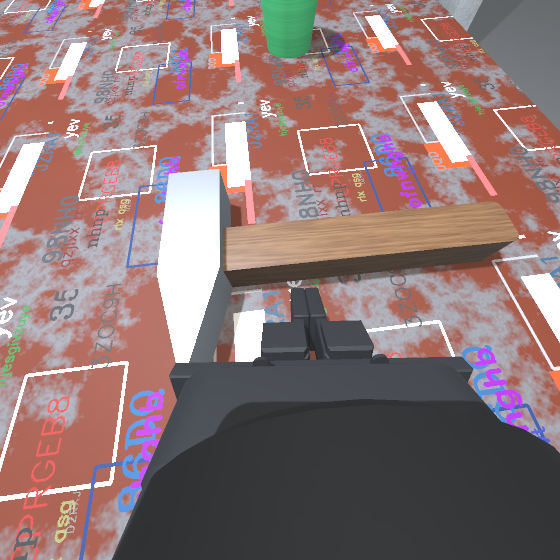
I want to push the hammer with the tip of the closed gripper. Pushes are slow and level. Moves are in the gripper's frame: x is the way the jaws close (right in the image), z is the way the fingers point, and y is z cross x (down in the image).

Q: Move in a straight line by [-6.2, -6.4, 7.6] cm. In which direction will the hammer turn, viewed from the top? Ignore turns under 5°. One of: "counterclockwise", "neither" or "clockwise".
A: counterclockwise

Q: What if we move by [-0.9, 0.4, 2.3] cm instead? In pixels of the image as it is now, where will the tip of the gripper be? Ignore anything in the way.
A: [285, 289]
